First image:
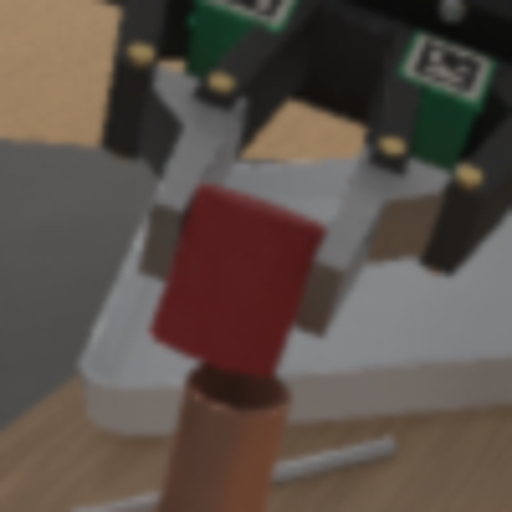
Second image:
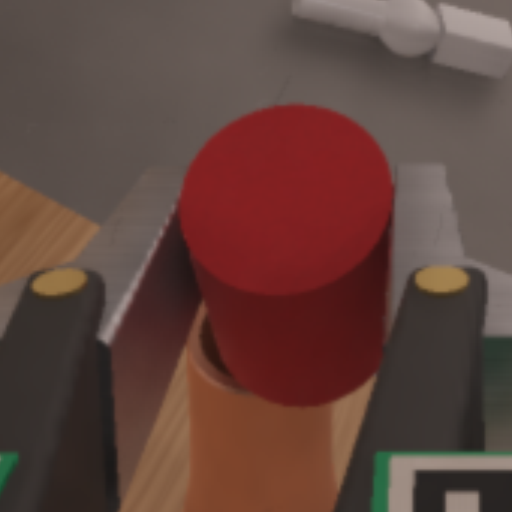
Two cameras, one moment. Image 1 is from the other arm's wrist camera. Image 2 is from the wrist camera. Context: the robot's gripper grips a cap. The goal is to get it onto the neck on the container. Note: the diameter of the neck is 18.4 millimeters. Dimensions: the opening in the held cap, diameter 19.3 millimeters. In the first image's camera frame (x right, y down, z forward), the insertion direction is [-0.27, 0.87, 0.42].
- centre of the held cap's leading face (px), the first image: [212, 353]
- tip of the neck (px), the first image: [239, 385]
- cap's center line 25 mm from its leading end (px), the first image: [260, 216]
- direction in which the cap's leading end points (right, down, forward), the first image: [-0.35, 0.93, 0.12]
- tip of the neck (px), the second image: [261, 331]
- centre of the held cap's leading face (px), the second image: [308, 312]
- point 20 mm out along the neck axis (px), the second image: [260, 206]
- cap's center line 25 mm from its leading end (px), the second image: [287, 202]
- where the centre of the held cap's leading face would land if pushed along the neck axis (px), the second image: [307, 338]
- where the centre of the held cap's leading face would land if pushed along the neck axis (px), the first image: [208, 374]
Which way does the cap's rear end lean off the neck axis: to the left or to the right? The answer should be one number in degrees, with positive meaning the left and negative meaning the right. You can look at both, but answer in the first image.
-6.6
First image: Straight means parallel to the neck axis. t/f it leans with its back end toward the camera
false
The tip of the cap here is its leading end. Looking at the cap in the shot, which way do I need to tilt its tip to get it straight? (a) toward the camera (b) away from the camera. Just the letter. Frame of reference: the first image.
b
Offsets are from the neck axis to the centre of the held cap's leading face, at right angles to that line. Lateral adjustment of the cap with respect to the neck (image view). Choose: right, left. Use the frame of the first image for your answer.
Right
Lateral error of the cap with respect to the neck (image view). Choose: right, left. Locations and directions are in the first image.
Left
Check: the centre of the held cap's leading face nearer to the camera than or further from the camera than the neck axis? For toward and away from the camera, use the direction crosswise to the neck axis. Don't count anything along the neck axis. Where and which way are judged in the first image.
further
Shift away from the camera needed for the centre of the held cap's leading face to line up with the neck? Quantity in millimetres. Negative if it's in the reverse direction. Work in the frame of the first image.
-1.6
